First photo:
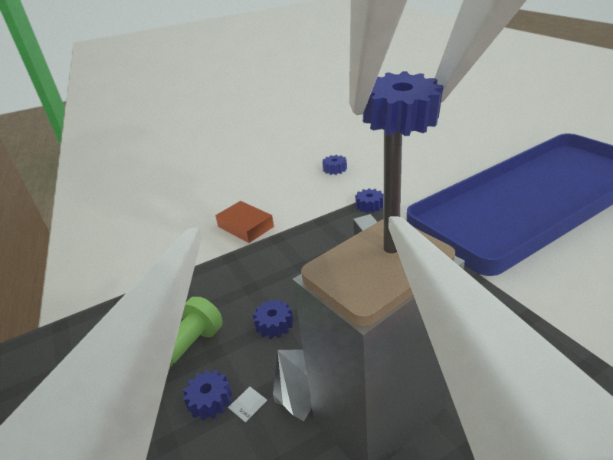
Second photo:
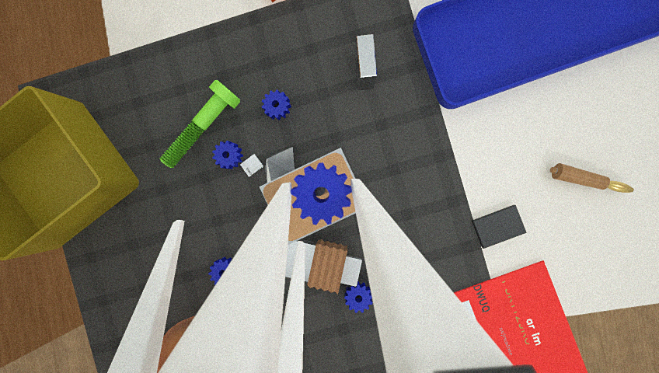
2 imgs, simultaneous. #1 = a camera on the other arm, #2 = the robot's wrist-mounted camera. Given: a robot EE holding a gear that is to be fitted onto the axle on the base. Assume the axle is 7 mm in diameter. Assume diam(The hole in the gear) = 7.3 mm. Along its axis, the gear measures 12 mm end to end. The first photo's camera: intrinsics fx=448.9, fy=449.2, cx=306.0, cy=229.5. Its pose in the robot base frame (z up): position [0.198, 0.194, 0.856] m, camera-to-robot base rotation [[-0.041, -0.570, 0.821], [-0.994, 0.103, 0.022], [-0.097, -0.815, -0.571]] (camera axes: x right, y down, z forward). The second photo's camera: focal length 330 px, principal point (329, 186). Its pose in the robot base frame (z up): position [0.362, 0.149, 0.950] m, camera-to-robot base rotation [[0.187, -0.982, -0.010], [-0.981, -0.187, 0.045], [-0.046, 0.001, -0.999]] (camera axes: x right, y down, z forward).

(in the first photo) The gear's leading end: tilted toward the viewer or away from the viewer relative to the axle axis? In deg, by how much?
Away, 5°
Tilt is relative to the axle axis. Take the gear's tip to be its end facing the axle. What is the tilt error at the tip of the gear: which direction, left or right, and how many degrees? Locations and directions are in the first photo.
Left, 3°
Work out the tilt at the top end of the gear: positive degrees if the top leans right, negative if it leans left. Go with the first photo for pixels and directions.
+3°
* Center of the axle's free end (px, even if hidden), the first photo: (393, 121)
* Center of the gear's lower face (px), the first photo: (399, 117)
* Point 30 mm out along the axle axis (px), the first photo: (394, 36)
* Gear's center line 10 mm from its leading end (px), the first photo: (402, 91)
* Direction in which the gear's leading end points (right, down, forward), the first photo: [0.06, 0.76, 0.65]
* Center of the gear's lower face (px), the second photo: (322, 191)
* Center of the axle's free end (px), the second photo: (318, 188)
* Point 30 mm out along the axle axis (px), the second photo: (312, 189)
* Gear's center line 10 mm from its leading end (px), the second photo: (321, 194)
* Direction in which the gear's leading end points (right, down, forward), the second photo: [0.03, -0.11, 0.99]
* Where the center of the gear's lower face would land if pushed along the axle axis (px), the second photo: (322, 191)
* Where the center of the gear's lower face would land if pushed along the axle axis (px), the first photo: (399, 121)
